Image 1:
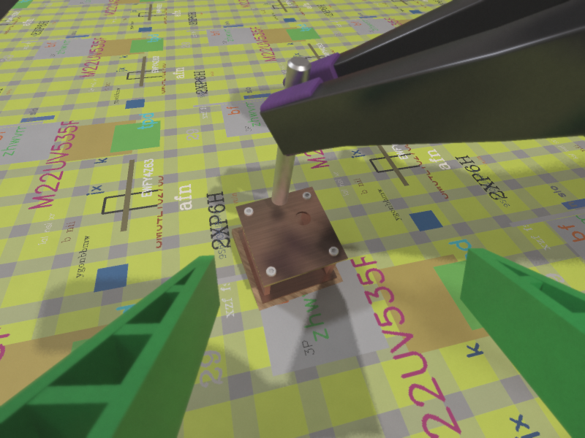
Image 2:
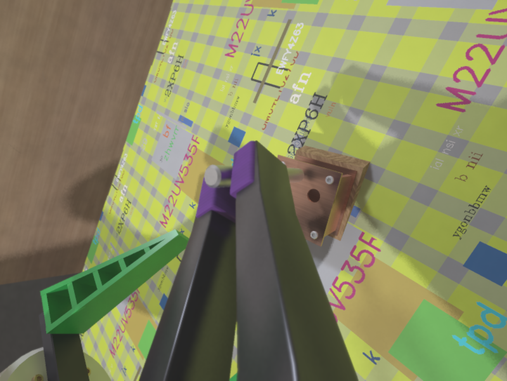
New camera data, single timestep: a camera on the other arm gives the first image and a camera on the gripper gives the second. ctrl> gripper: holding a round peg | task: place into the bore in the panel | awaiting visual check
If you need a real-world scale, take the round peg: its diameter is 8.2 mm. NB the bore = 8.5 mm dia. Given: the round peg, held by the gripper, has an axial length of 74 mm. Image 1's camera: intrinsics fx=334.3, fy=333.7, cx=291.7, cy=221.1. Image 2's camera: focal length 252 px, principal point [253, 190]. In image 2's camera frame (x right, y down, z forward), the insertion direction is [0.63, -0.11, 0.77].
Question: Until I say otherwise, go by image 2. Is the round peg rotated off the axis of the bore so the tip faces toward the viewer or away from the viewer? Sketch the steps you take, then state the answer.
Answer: If it were straight, the round peg would be seen about 29° from end-on
It's seen about 24° from end-on
Its tail end leans 29 - 24 = 5° toward the viewer, so its tip points away from the viewer
So: Away

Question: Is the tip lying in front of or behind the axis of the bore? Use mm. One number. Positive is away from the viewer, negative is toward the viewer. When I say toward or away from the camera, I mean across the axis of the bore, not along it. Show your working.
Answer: Image 2: tip at [298, 175], bore at [313, 195]
Image 1: tip at [279, 200], bore at [303, 218]
Let g be the gap along the axis, d the offset away from image 2's camera, and s the offset downward in image 2
s ≈ -13.8 mm
In image 2 it looks 5.2 mm out along the axis: 0.45 g + 0.89 d + 0.09 s = 5.2
In image 1 it looks 6.2 mm out along the axis: 0.53 g - 0.74 d - 0.41 s = 6.2
Solving: g = 6.5 mm, d = 3.9 mm
So: 3.9

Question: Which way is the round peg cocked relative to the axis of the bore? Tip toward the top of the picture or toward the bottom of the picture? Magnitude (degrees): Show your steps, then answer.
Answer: Tip at [298, 175]
50 mm back along its center line: [249, 175]
If it were straight, that would be at [242, 181]
The difference has a component of 4.1 px toward the top of the picture
At about 2.29 px/mm, that's 4.1 / 2.29 = 1.8 mm
Its tail end leans asin(1.8 / 50) = 2° that way, so its tip points toward the bottom of the picture
So: Down, 2°
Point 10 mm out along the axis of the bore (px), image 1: [305, 207]
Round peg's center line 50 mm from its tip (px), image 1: [291, 119]
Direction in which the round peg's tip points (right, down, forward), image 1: [-0.12, 0.58, 0.80]
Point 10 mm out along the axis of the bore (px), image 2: [305, 197]
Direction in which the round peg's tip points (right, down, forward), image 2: [0.57, -0.06, 0.82]
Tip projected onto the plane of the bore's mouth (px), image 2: [303, 174]
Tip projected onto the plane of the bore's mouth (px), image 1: [278, 207]

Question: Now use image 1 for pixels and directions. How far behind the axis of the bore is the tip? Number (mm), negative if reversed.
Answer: 4.3

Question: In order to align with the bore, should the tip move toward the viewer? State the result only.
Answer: Yes
